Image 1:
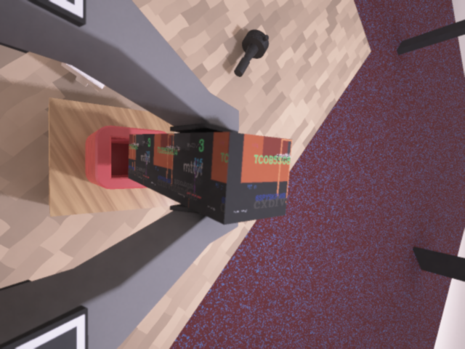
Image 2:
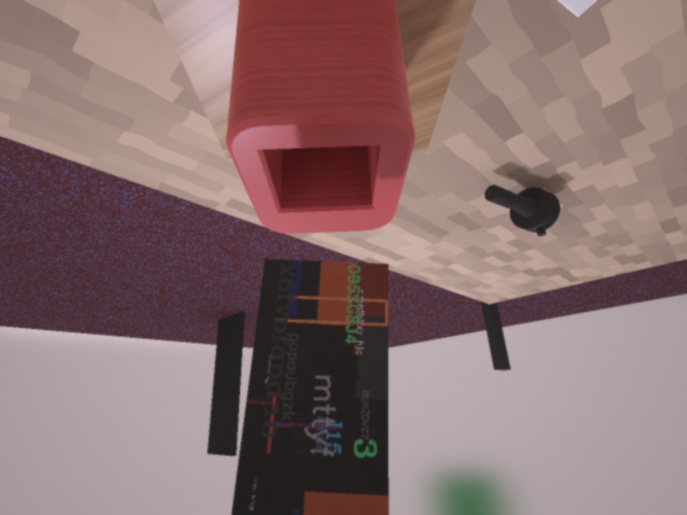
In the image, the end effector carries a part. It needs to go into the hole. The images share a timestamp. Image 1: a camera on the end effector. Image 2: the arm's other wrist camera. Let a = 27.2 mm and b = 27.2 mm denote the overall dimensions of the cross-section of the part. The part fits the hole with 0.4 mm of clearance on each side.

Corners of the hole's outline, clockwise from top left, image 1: [111, 137], [151, 140], [151, 177], [111, 177]
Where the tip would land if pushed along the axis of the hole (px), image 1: [138, 158]
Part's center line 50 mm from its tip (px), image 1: [185, 163]
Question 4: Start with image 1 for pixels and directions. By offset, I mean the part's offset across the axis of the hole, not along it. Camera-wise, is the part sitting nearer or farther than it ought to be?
farther
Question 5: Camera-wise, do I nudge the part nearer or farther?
nearer
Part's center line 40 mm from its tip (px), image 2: [317, 458]
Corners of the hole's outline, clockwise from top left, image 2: [262, 152], [381, 147], [372, 207], [280, 211]
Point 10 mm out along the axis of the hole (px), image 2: [325, 216]
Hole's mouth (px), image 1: [132, 158]
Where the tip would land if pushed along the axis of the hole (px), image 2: [326, 192]
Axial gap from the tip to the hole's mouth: 0.0262 m
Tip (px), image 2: [328, 280]
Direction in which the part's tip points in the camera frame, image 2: [0.04, -0.93, 0.37]
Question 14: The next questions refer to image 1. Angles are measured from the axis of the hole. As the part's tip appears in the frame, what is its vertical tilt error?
Tip tilted up
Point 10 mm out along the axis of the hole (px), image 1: [136, 157]
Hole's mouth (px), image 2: [324, 183]
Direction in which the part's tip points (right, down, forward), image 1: [-0.60, -0.12, 0.79]
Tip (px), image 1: [150, 157]
